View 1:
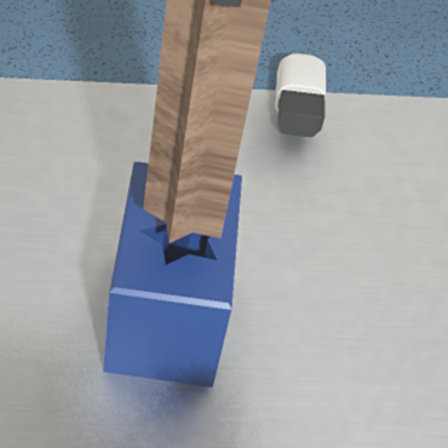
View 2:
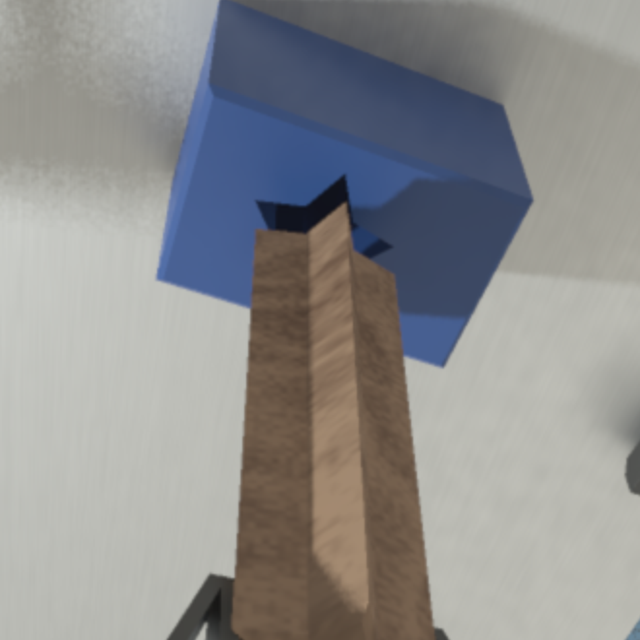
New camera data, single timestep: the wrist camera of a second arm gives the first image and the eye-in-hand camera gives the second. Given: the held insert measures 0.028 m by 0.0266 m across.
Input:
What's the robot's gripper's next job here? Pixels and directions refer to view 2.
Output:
It's lined up and straight, so push it straight in.
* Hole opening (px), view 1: (183, 236)
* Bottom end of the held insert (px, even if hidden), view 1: (186, 217)
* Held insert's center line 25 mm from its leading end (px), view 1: (195, 160)
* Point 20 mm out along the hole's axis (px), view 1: (190, 193)
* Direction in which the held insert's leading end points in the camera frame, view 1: [-0.04, 0.60, 0.80]
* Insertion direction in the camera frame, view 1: [-0.04, 0.61, 0.79]
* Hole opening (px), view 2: (317, 245)
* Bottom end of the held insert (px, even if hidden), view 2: (317, 269)
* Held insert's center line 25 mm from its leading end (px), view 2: (319, 343)
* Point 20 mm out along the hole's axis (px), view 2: (318, 299)
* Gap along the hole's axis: 9.2 mm
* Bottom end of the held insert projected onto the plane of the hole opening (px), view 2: (317, 245)
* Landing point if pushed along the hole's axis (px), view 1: (183, 236)

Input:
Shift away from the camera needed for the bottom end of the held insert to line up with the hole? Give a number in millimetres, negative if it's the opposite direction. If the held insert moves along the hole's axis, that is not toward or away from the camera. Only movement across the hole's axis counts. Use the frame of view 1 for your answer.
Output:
0.0
